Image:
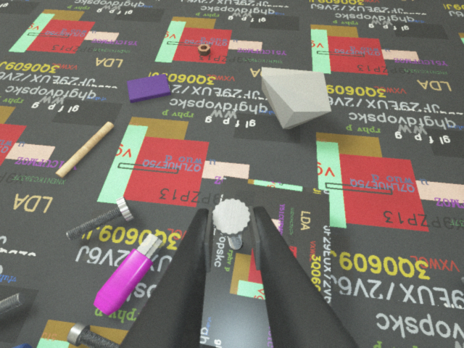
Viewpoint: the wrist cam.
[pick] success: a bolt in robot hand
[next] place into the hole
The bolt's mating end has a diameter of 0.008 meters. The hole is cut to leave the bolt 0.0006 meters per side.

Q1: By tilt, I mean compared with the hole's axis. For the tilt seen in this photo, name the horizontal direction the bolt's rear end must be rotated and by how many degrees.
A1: Right, 3°
